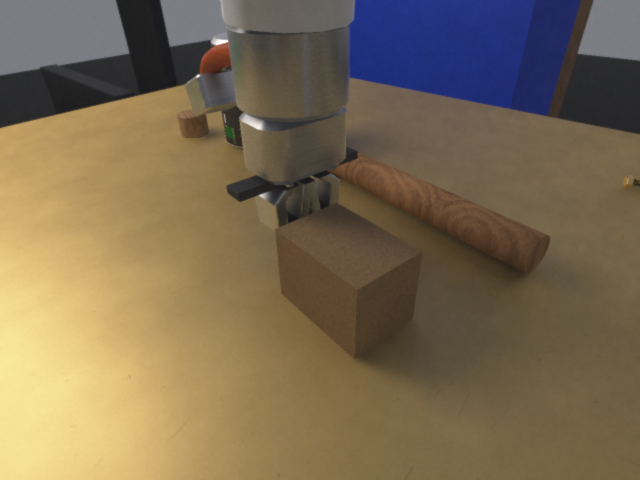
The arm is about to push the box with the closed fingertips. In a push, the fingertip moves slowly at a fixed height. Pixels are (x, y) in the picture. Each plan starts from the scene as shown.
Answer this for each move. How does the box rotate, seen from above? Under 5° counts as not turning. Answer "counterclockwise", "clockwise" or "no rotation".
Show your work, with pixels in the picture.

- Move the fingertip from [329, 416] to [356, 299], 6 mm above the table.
Center of mass: [344, 274]
Looking along the push, its line passes 7 mm right of the center of mass.
Pushing on the right turns it counterclockwise.
Answer: counterclockwise

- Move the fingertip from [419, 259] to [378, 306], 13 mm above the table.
Center of mass: [344, 274]
Looking along the push, its line passes 23 mm left of the center of mass.
Pushing on the left turns it clockwise.
Answer: clockwise
